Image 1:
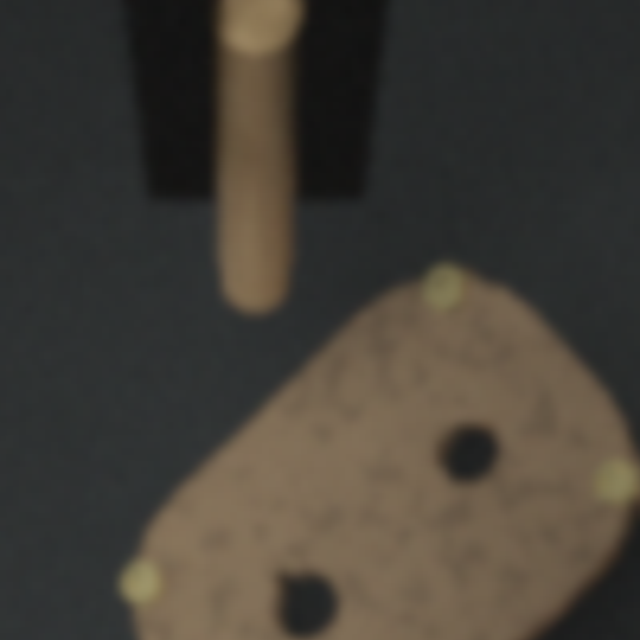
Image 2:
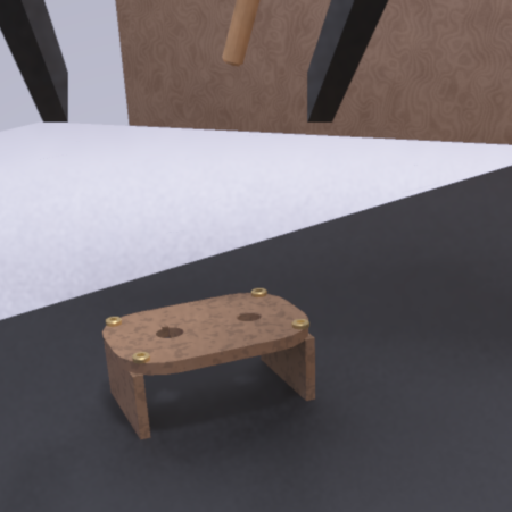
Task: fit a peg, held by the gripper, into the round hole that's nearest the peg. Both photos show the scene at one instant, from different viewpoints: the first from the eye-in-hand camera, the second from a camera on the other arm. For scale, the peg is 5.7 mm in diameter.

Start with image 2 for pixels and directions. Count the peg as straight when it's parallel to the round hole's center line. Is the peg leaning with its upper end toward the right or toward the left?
Its upper end is leaning toward the right.
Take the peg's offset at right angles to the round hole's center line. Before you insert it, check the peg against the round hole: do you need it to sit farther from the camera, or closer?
Farther
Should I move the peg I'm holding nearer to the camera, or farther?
I should move it farther.
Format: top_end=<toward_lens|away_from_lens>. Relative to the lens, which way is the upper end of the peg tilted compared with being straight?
top_end=toward_lens
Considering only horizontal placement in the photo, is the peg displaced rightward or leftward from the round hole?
It's displaced leftward.
